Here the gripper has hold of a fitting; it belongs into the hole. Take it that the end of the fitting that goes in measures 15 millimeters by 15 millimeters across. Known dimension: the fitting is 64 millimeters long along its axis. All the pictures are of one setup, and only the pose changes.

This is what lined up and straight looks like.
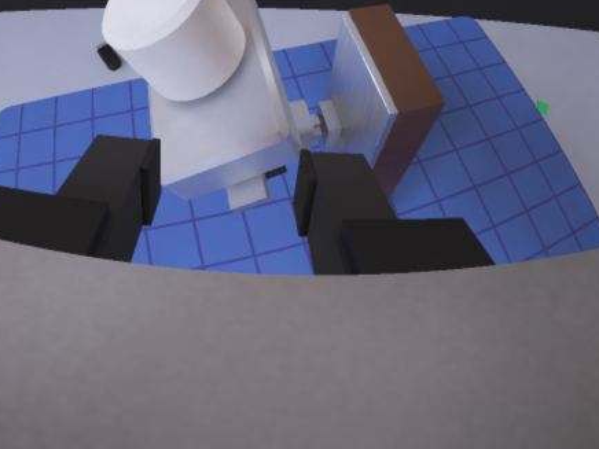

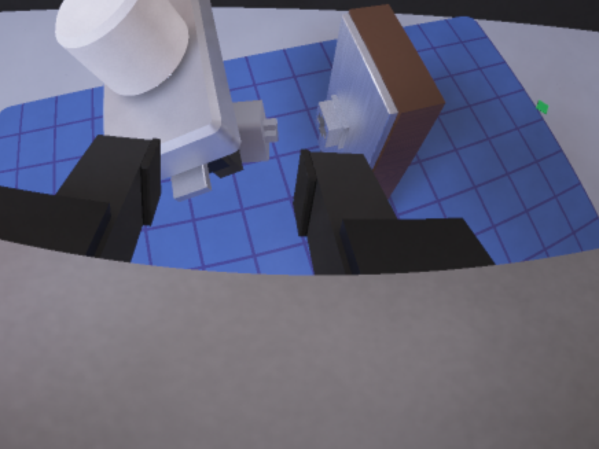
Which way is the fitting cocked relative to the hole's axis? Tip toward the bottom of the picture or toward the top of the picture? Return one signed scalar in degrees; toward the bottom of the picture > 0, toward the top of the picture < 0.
6
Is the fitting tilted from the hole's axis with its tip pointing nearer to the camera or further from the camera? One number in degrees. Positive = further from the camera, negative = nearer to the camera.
-14
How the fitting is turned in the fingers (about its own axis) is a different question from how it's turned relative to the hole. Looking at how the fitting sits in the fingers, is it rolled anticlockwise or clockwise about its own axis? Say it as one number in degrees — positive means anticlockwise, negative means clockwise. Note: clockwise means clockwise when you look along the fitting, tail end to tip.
15
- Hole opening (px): [321, 125]
